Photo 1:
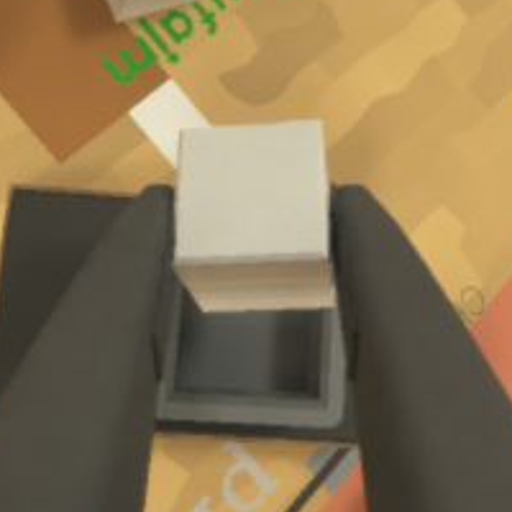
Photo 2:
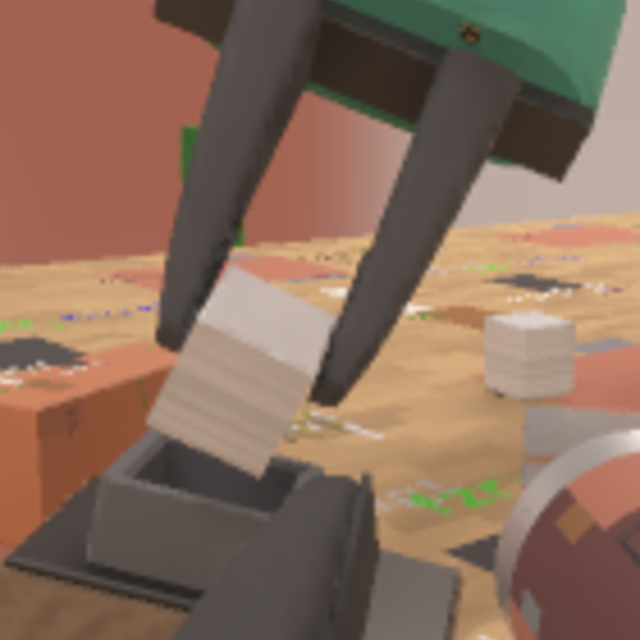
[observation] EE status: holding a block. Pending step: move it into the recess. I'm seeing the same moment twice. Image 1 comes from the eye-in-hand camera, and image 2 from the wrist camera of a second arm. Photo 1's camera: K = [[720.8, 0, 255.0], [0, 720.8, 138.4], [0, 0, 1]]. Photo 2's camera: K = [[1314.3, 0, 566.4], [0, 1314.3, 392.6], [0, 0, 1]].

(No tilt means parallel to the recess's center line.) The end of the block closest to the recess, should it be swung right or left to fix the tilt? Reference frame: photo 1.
It should be swung left.
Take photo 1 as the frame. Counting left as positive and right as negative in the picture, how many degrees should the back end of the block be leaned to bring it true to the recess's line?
-14°
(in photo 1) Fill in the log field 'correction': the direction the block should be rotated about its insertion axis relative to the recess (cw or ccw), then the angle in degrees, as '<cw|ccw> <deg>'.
cw 4
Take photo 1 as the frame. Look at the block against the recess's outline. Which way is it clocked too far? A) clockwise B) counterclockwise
B
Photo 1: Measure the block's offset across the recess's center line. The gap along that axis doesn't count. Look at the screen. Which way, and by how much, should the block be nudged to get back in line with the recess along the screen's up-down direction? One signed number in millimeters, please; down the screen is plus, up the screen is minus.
+13.4 mm
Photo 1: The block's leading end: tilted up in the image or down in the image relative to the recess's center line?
down
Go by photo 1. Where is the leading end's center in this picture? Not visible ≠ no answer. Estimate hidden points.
[268, 248]
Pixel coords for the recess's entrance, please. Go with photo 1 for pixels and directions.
[252, 321]
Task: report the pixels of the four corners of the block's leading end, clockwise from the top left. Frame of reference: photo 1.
[213, 198], [324, 192], [329, 304], [209, 308]
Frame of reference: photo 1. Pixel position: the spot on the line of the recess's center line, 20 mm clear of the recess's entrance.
[265, 323]
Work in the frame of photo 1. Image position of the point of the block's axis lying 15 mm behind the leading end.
[258, 217]
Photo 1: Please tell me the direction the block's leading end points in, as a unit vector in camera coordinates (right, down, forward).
[0.13, 0.48, 0.87]
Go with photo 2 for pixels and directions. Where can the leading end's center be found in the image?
[217, 421]
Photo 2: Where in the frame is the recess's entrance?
[220, 471]
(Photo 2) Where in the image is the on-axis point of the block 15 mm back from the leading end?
[247, 364]
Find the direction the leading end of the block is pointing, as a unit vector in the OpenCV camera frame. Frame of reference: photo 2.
[-0.50, 0.74, 0.45]
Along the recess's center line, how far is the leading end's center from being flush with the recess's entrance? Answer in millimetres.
14.9 mm
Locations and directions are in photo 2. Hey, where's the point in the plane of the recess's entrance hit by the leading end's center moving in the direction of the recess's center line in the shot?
[202, 491]
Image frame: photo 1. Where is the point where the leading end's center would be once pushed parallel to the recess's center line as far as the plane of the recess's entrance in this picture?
[259, 254]
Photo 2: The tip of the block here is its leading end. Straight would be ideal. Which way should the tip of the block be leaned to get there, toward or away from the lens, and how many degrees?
Toward the lens, 18°
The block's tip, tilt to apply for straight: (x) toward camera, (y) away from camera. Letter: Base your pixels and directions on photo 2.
x
